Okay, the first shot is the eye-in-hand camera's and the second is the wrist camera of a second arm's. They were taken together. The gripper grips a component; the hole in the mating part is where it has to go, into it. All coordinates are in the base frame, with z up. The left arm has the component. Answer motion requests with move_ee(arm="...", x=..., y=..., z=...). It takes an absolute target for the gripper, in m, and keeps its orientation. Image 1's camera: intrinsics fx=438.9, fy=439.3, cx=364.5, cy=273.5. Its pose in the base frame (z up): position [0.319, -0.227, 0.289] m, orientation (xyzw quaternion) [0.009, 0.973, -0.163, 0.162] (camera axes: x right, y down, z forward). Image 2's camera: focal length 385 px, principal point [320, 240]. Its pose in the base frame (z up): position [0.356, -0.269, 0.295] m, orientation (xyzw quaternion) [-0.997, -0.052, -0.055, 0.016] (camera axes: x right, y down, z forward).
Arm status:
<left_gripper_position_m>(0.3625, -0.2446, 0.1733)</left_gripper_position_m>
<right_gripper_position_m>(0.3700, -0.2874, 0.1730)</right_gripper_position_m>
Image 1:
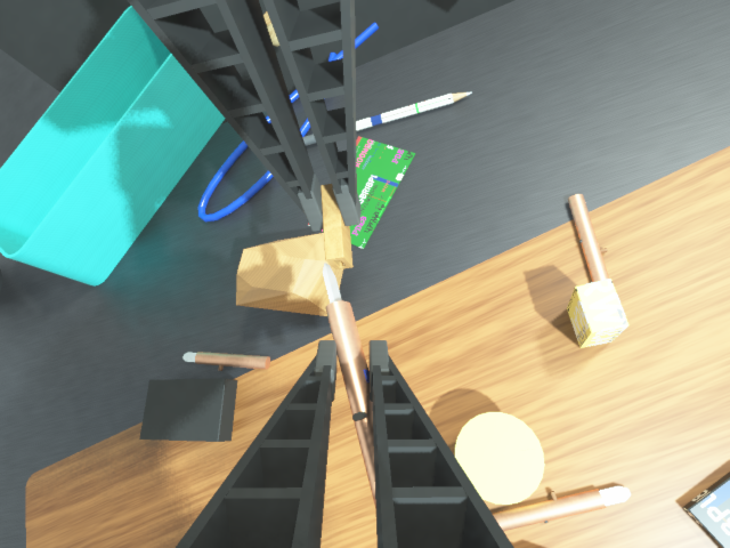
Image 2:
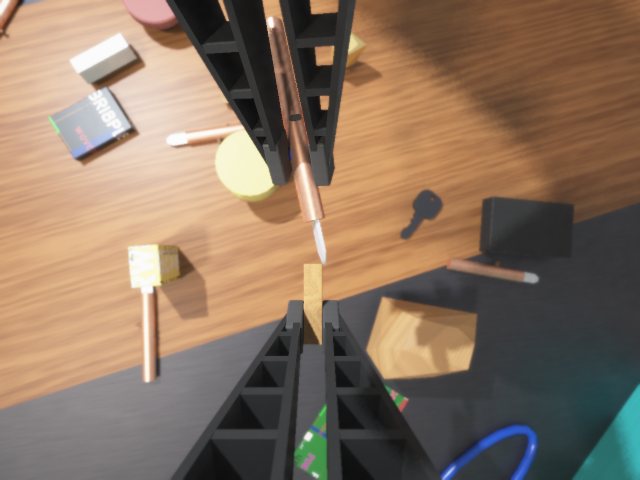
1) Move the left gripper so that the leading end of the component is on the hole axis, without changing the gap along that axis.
move_ee(arm="left", x=0.3594, y=-0.2451, z=0.1709)
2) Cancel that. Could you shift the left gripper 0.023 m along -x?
move_ee(arm="left", x=0.3395, y=-0.2446, z=0.1733)
